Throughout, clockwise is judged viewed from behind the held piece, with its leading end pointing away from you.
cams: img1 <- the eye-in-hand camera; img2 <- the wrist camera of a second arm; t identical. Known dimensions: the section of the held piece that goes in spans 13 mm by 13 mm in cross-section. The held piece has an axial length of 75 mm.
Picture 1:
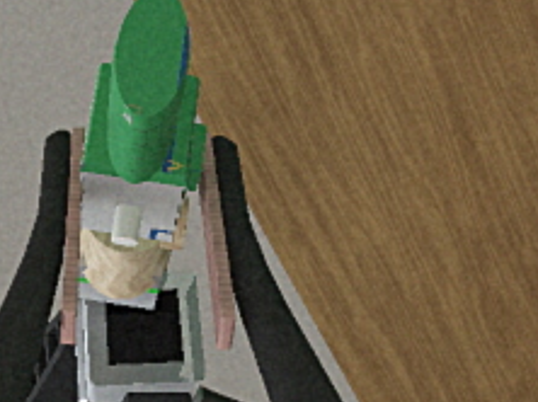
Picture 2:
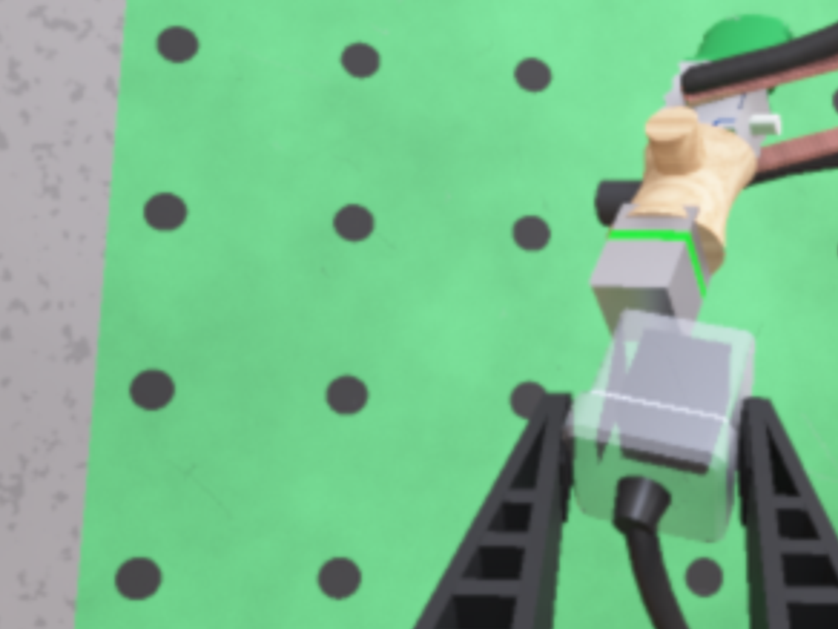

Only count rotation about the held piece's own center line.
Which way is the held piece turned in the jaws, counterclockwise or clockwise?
clockwise
